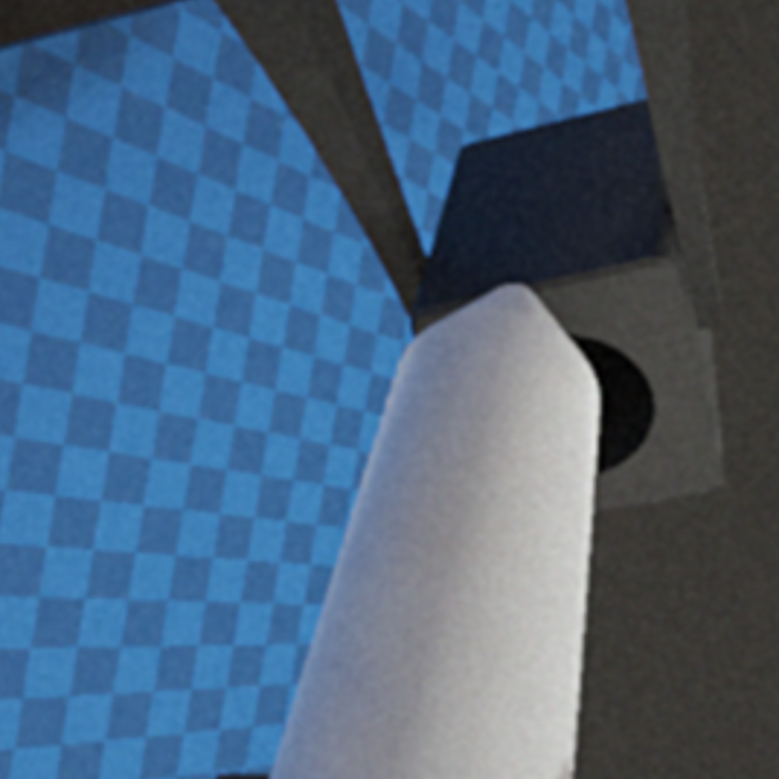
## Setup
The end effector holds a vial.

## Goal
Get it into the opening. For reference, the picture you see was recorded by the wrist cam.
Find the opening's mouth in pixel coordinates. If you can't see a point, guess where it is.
(568, 409)

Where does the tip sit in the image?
(514, 304)

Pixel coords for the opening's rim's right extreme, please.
(654, 419)

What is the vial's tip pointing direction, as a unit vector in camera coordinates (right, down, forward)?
[0.05, -0.67, 0.74]

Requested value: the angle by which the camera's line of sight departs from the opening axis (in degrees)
35

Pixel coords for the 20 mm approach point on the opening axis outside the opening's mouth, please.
(561, 492)

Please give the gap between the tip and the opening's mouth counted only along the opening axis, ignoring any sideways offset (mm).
2.3

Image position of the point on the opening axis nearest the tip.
(567, 418)

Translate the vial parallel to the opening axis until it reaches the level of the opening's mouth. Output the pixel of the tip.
(516, 296)

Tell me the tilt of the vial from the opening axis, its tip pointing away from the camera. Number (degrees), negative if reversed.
-1

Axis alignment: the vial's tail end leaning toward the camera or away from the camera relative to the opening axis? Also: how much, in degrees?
1° away

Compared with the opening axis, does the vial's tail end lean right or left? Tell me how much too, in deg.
1° left

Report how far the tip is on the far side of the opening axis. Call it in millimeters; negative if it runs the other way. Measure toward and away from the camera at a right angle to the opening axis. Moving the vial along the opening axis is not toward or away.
-18.5

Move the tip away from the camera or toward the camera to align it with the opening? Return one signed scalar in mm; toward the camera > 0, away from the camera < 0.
-18.5
